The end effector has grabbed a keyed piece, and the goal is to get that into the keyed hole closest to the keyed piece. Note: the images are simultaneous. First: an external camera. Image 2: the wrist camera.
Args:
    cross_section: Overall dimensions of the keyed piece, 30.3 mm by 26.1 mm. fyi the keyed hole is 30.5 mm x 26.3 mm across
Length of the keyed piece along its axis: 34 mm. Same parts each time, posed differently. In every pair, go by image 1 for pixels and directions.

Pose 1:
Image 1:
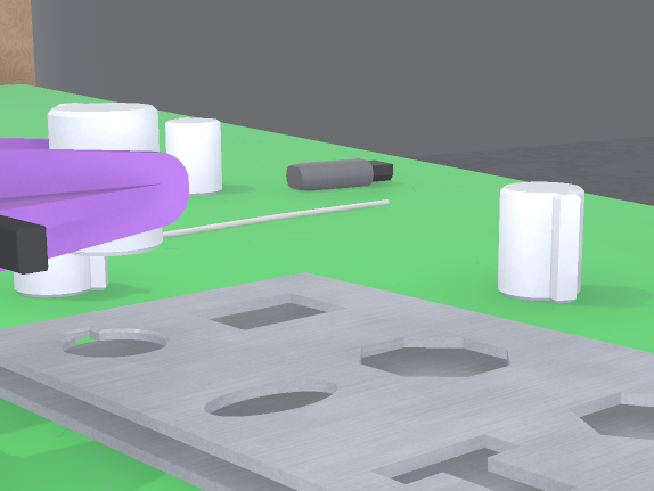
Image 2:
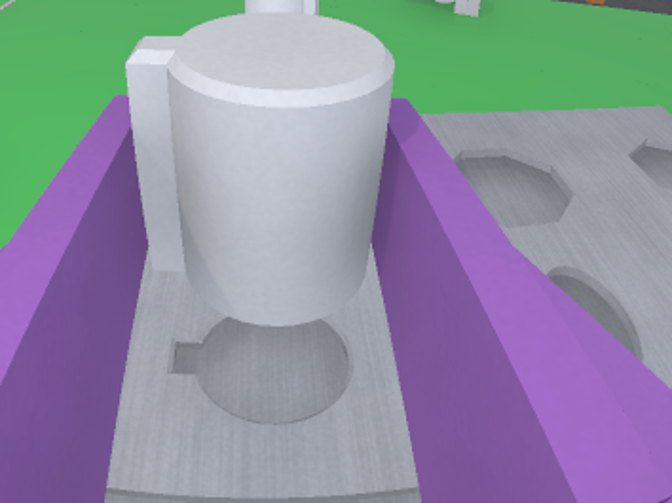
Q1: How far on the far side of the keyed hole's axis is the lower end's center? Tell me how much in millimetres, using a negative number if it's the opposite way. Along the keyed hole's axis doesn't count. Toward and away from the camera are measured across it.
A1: 0
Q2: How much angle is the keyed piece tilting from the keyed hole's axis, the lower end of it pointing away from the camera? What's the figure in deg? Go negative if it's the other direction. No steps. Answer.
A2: 0
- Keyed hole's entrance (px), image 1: x=114, y=342
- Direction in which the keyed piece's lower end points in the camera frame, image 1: [0.01, 0.97, 0.25]
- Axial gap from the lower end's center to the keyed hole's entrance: 24 mm

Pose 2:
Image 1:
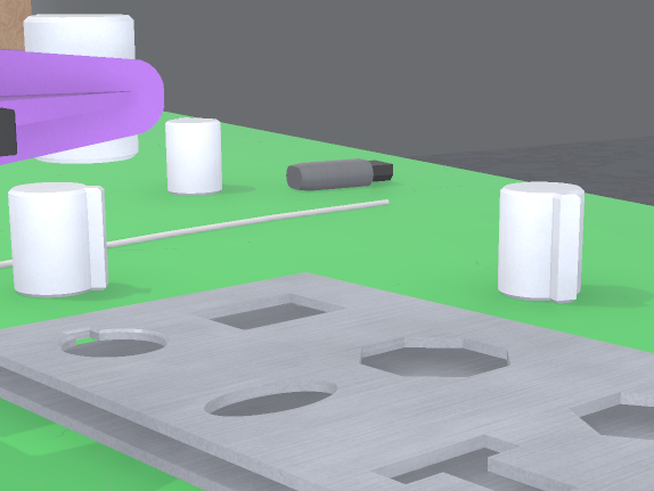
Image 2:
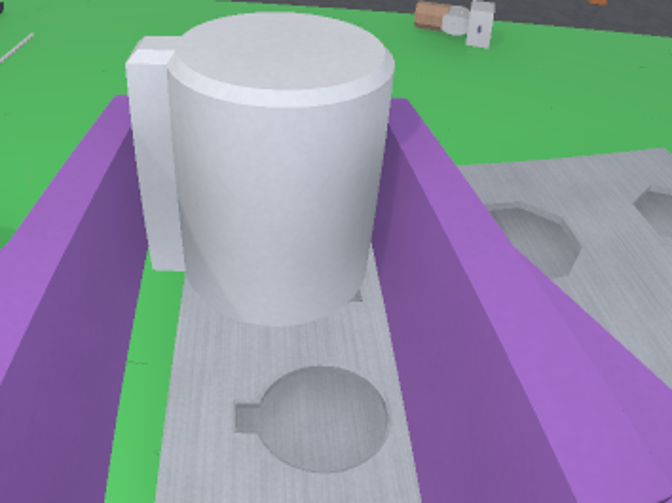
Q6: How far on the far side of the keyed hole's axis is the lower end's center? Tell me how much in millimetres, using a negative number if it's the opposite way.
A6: +8
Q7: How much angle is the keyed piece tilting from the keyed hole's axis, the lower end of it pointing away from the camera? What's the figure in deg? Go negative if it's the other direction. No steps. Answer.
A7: 0
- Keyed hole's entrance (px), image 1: x=114, y=342
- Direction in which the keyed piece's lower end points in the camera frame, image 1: [0.01, 0.97, 0.26]
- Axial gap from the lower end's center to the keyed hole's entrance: 45 mm
